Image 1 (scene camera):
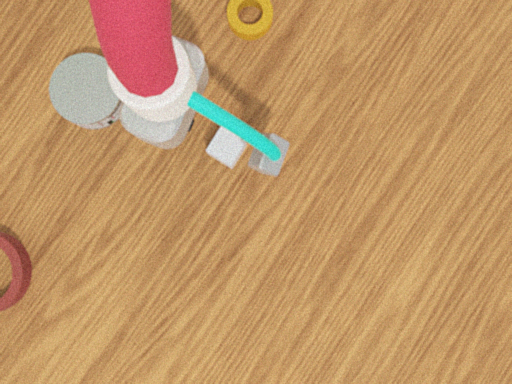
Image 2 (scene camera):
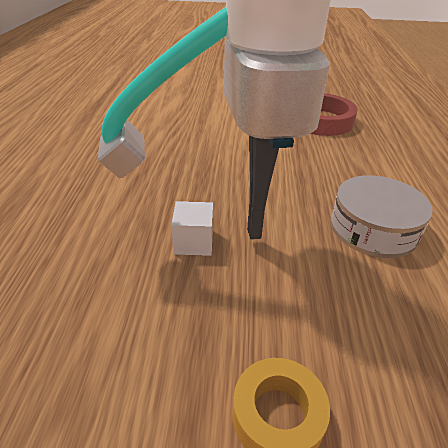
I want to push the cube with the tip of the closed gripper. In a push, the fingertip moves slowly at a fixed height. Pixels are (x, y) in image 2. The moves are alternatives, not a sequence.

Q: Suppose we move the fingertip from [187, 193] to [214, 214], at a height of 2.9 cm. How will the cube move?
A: It slides, and turns clockwise by about 40° (seen from above).

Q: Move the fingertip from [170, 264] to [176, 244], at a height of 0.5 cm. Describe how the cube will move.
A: It slides, and turns clockwise by about 25° (seen from above).

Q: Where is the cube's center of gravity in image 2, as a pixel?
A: [193, 228]

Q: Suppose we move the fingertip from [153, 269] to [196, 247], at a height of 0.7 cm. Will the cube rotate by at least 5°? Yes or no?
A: Yes

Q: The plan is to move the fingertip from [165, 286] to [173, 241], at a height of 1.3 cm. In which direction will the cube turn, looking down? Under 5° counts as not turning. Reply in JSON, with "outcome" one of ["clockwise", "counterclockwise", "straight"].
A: {"outcome": "clockwise"}

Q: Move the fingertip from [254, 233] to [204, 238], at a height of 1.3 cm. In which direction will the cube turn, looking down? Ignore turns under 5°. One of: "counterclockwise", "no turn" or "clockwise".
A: clockwise

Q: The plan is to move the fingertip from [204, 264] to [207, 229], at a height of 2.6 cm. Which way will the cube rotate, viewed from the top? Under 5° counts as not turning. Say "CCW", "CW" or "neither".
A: CCW

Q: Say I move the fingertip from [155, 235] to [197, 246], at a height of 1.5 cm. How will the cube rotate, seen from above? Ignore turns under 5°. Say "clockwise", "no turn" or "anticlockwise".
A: anticlockwise

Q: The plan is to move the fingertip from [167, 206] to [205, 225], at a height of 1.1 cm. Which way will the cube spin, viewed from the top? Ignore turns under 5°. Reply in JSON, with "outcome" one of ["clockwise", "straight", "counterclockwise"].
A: {"outcome": "clockwise"}
